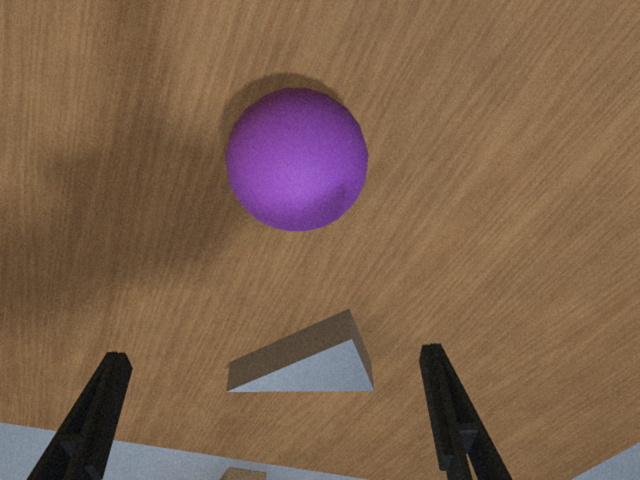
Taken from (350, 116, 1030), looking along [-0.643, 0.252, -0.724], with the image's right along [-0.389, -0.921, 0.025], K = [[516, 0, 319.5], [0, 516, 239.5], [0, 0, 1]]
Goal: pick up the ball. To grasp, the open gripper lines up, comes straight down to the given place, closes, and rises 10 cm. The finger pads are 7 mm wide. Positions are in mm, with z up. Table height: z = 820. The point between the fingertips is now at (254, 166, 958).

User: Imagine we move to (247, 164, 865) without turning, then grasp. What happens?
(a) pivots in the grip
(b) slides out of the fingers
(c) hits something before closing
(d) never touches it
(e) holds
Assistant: b

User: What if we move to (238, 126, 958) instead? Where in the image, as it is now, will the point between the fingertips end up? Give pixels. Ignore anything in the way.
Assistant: (451, 350)

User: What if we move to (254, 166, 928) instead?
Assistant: (279, 265)
